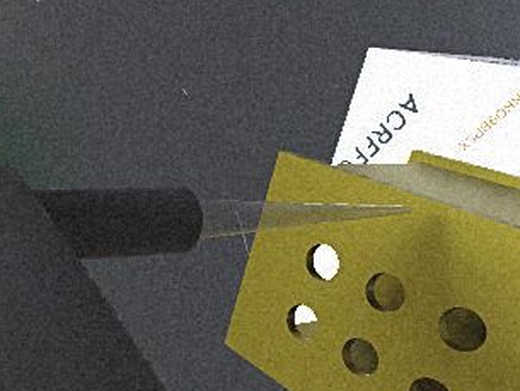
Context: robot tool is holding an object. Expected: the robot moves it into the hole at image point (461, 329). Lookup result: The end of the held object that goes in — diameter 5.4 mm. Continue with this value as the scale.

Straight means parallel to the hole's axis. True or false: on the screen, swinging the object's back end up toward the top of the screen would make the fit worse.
True
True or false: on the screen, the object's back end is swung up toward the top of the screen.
True
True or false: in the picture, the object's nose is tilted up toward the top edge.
False
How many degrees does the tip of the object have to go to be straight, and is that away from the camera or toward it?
5°, away from the camera
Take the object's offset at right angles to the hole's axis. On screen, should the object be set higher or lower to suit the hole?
lower
